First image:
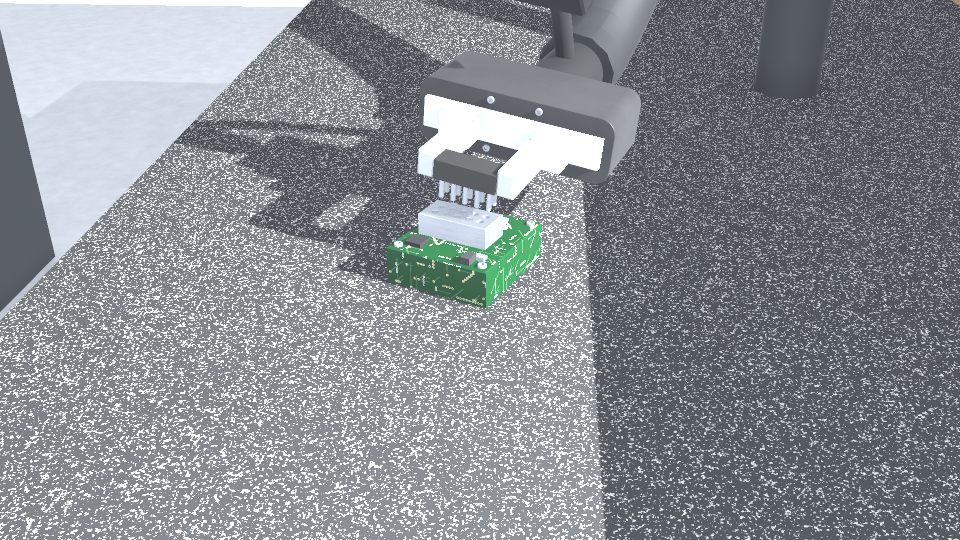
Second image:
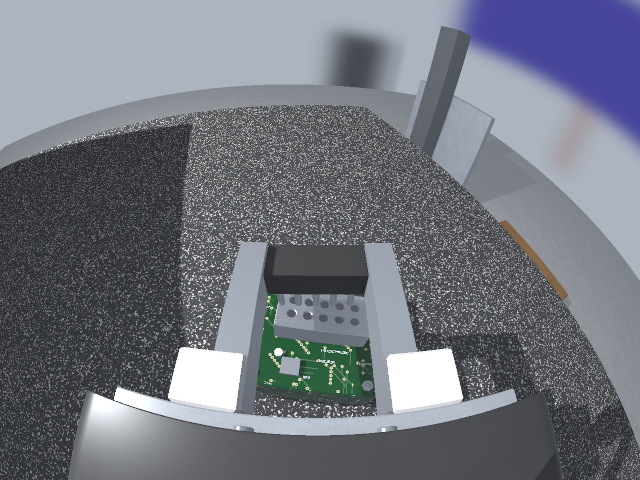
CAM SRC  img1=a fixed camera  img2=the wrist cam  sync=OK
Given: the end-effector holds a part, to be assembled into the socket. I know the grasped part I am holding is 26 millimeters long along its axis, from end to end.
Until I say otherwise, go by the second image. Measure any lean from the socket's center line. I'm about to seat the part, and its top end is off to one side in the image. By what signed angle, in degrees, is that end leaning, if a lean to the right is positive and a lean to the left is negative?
-7°
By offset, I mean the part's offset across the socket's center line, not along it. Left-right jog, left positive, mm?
-6 mm
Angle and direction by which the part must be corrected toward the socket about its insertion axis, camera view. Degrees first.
5° clockwise
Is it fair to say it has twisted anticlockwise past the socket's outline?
Yes
